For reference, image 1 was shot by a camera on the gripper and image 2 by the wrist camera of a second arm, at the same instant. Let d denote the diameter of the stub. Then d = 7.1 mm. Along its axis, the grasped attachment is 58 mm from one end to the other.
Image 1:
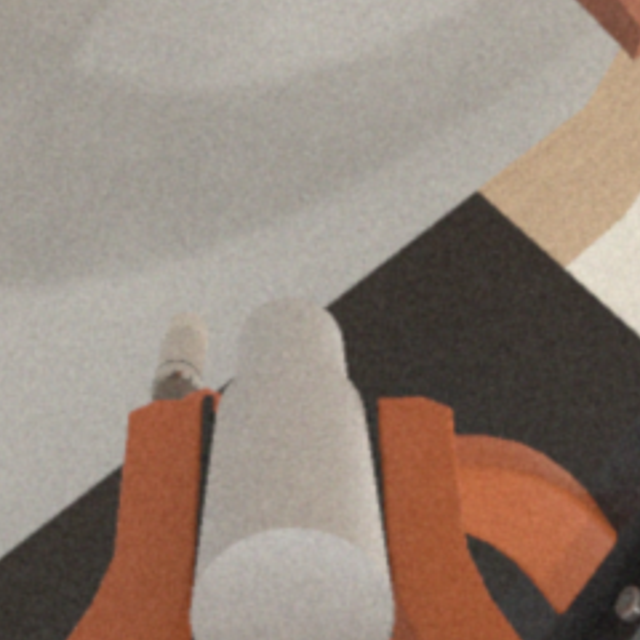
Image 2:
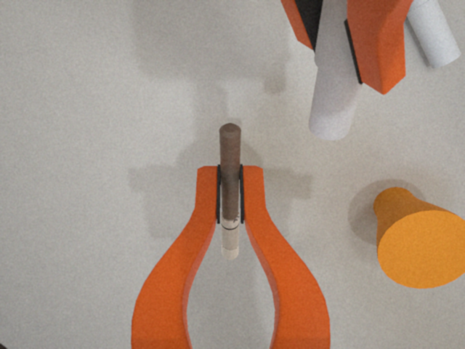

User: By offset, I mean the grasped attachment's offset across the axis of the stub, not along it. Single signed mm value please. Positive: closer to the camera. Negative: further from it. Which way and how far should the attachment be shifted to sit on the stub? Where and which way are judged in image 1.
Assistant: -26.5

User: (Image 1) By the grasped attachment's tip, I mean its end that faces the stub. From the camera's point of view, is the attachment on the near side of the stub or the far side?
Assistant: The near side.

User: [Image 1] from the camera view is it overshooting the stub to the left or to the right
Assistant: to the right

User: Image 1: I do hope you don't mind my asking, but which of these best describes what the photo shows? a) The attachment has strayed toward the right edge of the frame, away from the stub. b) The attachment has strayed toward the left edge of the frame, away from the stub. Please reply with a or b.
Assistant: a

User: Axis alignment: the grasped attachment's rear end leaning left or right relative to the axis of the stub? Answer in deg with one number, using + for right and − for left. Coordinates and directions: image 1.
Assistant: -1.1

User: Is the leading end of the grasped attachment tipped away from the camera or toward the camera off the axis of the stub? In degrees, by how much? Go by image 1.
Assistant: 2.5° toward
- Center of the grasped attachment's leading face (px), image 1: (289, 346)
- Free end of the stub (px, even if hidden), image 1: (150, 529)
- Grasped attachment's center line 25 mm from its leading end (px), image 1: (290, 433)
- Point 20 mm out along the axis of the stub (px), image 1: (135, 610)
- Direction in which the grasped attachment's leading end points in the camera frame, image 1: [-0.03, -0.37, 0.93]
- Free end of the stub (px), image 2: (230, 127)
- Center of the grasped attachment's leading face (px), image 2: (328, 127)
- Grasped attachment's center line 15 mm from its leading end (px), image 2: (338, 85)
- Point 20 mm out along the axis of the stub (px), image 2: (230, 72)
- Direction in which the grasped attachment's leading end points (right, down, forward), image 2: [0.04, 0.65, 0.76]
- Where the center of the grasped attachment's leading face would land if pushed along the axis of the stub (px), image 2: (326, 132)
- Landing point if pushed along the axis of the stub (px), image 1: (289, 340)
